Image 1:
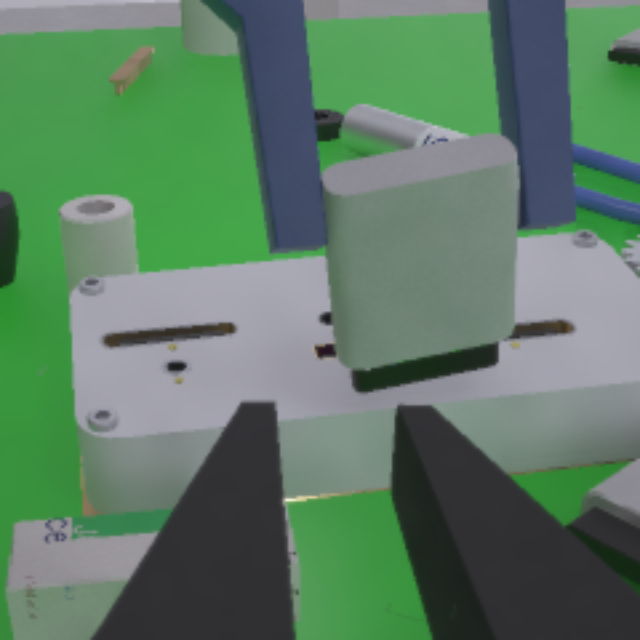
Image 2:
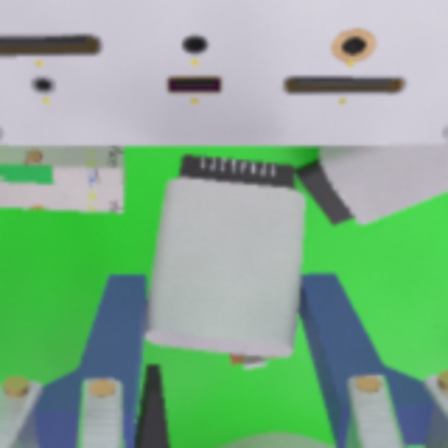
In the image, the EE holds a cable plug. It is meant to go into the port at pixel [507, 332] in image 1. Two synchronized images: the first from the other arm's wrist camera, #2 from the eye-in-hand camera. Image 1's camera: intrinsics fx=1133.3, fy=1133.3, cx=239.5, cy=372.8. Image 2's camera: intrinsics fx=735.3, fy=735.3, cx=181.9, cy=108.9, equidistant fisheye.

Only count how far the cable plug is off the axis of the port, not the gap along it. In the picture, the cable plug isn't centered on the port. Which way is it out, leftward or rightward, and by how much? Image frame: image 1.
Leftward, 15.9 mm
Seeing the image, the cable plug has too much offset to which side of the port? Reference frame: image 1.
The left
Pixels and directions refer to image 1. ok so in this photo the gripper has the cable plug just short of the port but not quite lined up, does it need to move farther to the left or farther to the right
farther to the right
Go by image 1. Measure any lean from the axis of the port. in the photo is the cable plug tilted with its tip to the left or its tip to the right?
right
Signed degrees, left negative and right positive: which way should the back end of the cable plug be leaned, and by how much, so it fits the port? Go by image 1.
+4°
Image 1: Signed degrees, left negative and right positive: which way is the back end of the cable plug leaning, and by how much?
-4°
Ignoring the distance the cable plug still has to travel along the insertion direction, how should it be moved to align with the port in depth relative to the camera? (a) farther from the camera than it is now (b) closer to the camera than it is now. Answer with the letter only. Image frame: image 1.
a
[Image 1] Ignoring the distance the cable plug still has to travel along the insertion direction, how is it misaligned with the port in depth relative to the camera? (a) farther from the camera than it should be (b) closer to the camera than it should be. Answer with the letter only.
b
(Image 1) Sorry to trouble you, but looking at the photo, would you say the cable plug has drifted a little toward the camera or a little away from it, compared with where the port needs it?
toward
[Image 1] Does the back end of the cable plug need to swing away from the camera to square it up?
Yes
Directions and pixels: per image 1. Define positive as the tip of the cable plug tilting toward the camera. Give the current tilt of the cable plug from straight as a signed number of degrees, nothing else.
-9
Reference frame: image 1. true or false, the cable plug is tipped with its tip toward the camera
false
